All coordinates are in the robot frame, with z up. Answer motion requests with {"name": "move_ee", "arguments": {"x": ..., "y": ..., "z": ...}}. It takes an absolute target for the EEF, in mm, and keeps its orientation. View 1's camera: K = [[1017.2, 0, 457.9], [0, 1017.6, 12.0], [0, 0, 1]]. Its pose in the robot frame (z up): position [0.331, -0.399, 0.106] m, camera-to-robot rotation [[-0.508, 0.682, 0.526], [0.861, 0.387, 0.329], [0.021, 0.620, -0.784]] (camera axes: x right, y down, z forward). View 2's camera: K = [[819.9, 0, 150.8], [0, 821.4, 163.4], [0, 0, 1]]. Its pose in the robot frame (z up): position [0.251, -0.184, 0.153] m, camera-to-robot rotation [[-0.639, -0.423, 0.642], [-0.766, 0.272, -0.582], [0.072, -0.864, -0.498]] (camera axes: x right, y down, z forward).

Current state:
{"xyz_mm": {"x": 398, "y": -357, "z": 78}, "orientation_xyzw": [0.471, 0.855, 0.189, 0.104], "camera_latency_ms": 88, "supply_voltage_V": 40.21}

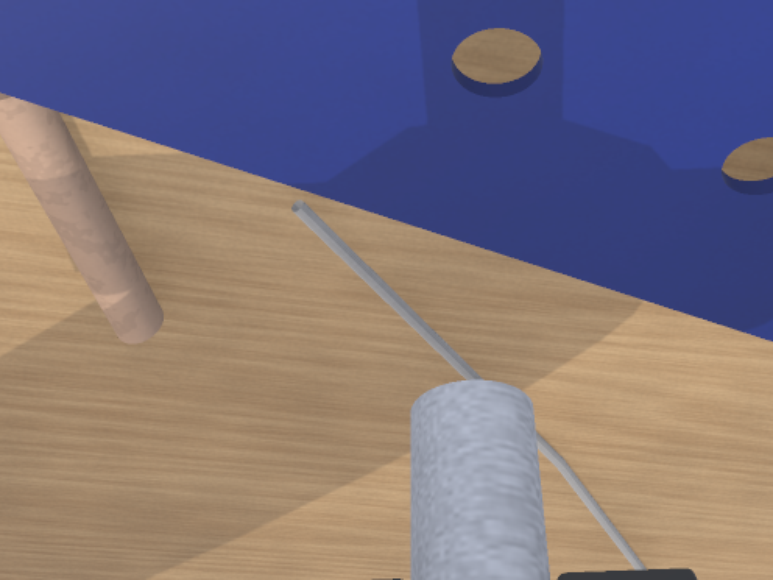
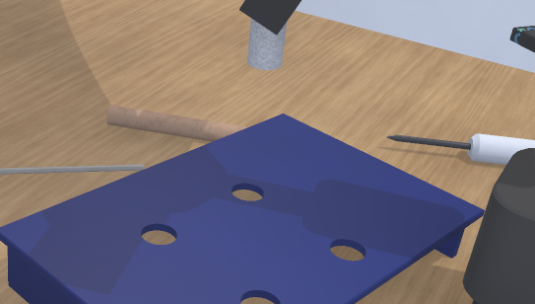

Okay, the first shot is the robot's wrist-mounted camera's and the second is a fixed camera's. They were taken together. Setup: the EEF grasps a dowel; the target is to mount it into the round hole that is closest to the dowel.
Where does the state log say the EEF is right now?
{"x": 398, "y": -357, "z": 78}
